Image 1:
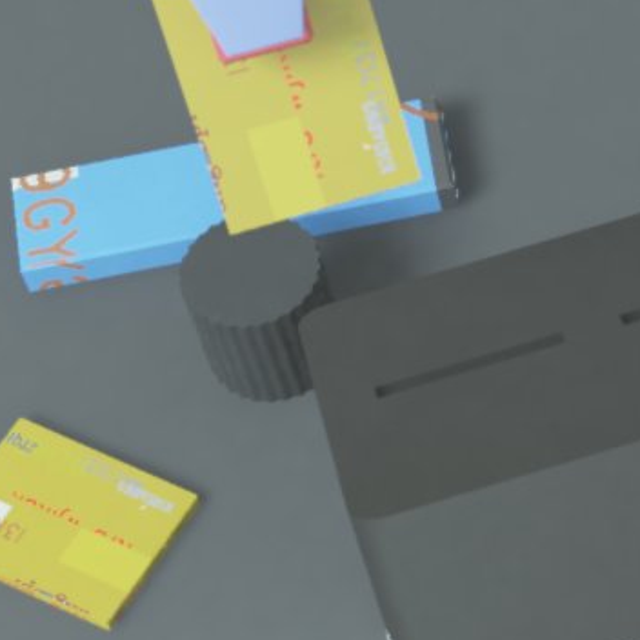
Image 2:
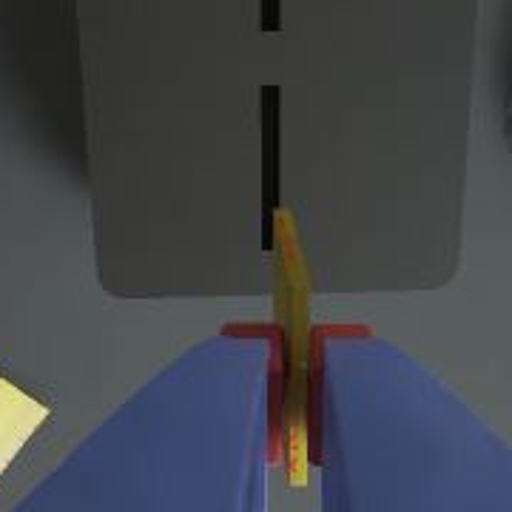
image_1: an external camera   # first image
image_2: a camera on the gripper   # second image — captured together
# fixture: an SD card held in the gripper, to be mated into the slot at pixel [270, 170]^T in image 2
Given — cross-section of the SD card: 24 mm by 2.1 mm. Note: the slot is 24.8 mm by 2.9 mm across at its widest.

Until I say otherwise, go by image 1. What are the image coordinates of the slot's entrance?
[470, 365]
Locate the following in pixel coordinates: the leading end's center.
[325, 205]
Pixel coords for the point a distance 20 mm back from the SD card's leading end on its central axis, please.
[279, 55]
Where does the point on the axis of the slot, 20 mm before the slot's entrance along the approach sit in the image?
[429, 227]
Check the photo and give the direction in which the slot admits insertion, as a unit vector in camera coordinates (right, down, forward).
[0.18, 0.80, 0.57]
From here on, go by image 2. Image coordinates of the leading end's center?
[280, 296]
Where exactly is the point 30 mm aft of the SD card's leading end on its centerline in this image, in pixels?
[297, 382]
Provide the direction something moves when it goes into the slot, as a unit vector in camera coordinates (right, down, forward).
[-0.09, -0.44, 0.89]
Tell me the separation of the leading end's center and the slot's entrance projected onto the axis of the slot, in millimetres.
26.3 mm
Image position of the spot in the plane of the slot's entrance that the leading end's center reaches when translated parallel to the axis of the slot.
[265, 243]
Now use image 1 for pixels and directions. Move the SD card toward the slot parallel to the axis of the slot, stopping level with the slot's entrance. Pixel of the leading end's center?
[383, 387]
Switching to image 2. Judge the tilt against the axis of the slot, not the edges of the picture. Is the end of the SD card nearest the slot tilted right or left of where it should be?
right
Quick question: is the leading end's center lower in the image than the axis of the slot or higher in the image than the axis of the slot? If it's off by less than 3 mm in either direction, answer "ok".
Lower
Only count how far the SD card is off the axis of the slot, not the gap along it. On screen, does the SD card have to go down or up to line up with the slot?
Up
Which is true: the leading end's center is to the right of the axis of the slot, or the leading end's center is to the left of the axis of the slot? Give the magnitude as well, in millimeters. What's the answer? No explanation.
Left, 0.9 mm
